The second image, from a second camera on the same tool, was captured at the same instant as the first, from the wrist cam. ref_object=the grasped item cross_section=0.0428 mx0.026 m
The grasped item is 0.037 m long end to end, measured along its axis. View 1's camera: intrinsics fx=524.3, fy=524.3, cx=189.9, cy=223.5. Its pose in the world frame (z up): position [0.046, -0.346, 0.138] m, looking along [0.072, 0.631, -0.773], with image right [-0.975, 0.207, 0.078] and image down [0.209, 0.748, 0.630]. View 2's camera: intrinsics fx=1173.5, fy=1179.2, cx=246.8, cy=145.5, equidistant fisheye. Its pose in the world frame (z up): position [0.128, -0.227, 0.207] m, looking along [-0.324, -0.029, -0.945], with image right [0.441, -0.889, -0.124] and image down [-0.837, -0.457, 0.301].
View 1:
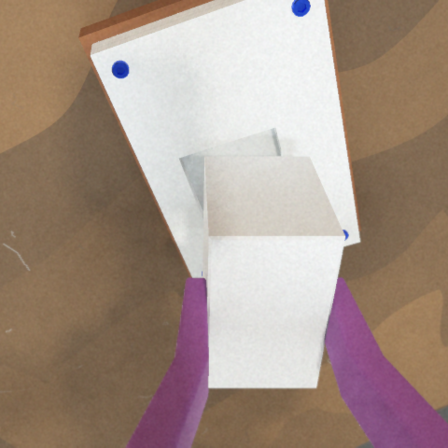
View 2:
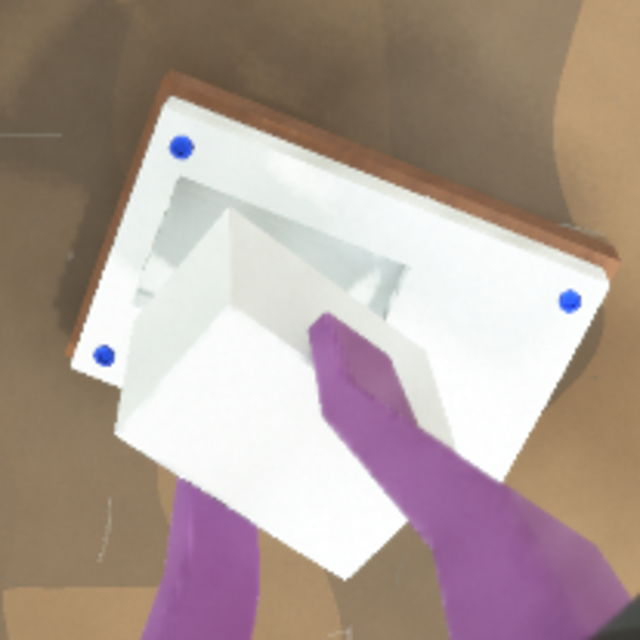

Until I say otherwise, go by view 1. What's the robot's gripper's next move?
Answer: Tilt the grasped item's rear end 3 degrees right and 8 degrees away from the camera, pivoting on its leading end. Twist it 18 degrees counterclockwise, as seen from its rear end. Move the grasped item 4.3 mm away from the camera. Then slide it straight in.
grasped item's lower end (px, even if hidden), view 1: x=251, y=227
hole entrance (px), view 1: x=246, y=203
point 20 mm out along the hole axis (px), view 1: x=257, y=248
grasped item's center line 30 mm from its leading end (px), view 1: x=264, y=300
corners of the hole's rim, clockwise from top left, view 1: x=178, y=158, x=275, y=127, x=304, y=242, x=221, y=266
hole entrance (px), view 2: x=267, y=286
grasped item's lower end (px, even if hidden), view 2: x=281, y=335
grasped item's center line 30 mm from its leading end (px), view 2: x=289, y=429
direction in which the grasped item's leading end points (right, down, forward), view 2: [-0.02, -0.31, 0.95]
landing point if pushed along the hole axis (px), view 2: x=290, y=295
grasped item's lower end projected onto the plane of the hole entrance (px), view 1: x=242, y=192
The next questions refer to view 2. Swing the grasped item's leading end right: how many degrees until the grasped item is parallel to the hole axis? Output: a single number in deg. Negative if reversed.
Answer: 8
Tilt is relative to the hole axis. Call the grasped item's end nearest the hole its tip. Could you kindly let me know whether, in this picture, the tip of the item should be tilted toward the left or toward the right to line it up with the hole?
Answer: The tip should be tilted toward the right.
